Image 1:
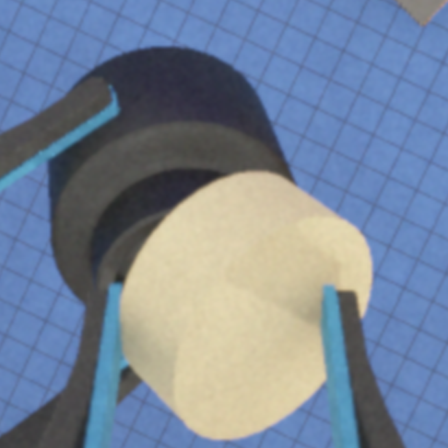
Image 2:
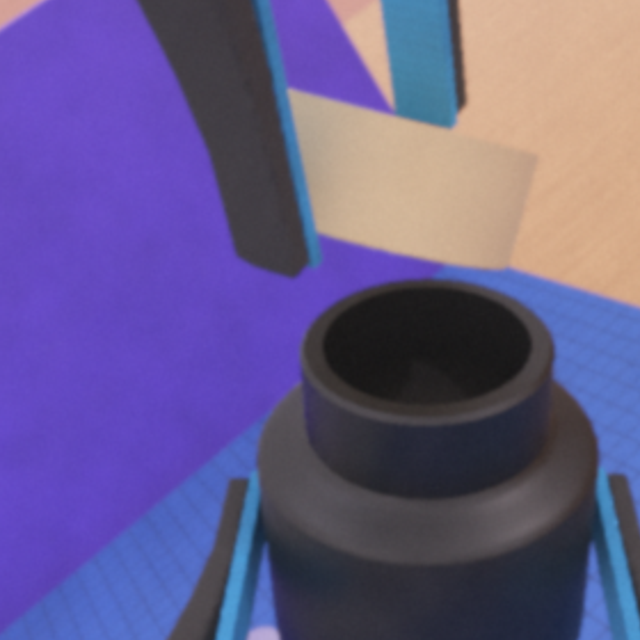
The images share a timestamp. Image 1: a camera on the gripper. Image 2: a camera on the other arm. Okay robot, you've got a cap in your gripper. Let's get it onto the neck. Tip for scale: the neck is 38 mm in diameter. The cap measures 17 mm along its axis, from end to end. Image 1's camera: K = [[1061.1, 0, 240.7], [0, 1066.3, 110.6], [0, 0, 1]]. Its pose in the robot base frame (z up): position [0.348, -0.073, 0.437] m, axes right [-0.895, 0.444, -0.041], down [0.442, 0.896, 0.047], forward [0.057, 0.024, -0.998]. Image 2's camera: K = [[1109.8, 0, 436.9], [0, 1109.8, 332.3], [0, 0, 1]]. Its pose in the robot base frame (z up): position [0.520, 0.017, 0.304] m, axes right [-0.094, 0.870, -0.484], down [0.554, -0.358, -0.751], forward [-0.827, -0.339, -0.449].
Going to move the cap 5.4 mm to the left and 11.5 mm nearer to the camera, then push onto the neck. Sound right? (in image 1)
Not yet. That move goes the wrong way. Swing the cap's rear end 27 degrees to the left and 7 degrees nearer to the camera, pivoting on its leading end. Move the cap 5.4 mm to the left and 11.5 mm further from the camera. Then guide it straight on.
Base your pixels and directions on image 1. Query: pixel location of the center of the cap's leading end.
[219, 279]
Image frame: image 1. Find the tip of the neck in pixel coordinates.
[191, 288]
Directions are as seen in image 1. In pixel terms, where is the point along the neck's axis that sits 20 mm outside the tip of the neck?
[207, 356]
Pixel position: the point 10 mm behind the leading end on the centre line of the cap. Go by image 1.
[253, 309]
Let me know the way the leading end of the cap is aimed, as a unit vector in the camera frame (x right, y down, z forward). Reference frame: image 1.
[-0.61, -0.40, 0.68]
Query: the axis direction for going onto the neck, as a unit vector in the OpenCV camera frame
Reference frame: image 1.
[-0.18, -0.47, 0.86]
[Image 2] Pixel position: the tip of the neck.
[427, 341]
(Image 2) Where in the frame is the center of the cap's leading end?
[366, 229]
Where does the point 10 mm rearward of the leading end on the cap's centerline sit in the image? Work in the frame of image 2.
[383, 163]
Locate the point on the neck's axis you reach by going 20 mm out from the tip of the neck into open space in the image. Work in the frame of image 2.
[426, 222]
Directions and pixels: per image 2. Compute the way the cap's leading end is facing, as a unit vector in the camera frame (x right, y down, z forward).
[-0.25, 0.95, 0.17]
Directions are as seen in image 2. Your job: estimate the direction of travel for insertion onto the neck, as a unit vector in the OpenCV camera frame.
[0.00, 0.83, 0.56]
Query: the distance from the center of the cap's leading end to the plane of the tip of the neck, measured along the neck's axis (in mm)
13.9 mm
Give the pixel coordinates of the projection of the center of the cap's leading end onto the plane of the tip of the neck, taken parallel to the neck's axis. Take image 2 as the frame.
[370, 308]
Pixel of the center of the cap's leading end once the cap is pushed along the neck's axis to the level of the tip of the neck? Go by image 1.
[207, 235]
